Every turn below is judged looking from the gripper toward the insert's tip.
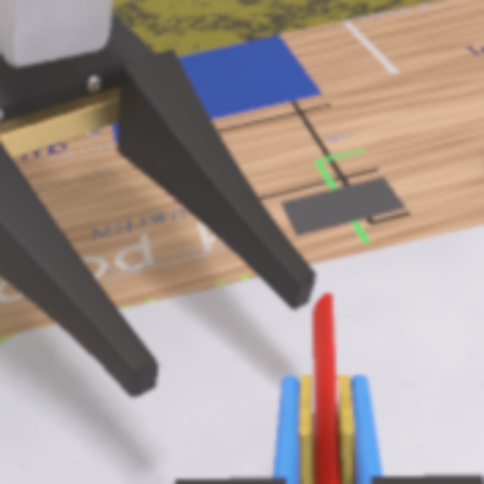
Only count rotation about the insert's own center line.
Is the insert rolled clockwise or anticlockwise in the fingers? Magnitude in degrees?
27.7° clockwise
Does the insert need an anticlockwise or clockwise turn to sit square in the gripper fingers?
Anticlockwise
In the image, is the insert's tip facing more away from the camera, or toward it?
Away
